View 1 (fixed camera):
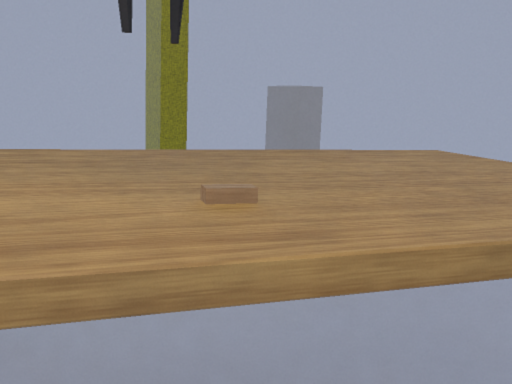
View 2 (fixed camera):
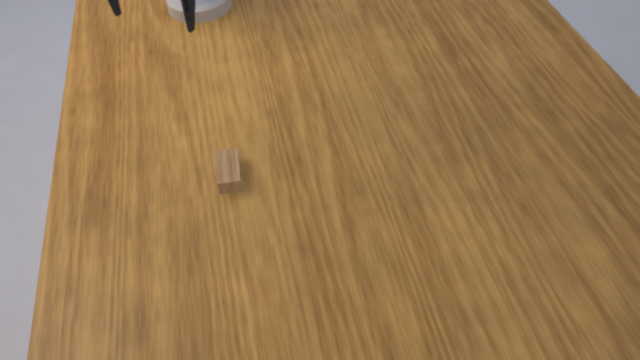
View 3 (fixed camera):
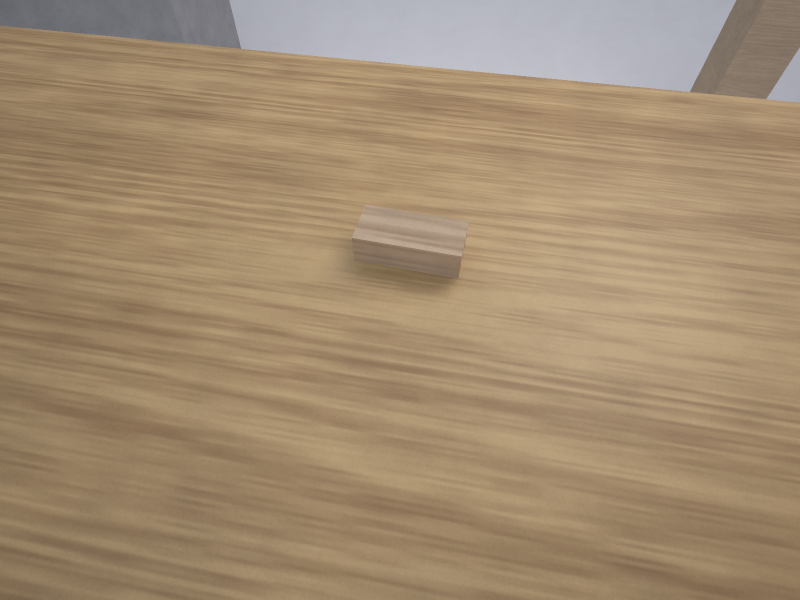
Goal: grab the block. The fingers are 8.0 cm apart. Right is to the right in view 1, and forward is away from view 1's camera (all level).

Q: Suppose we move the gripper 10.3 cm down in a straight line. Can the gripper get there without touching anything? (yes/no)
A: yes
